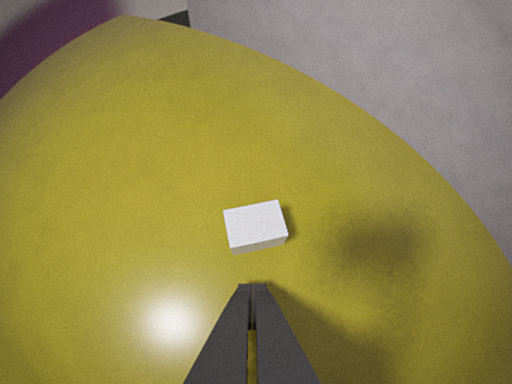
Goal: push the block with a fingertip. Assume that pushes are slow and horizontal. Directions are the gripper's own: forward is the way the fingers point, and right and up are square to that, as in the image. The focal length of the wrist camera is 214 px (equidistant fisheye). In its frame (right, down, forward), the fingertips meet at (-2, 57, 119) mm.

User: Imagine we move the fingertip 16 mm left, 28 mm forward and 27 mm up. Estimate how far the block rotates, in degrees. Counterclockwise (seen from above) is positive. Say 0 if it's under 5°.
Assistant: -47

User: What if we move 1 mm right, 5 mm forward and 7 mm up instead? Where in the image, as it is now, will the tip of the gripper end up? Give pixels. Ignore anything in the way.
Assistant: (253, 274)

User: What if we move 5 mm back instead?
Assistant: (252, 293)

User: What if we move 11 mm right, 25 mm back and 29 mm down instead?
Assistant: (270, 347)
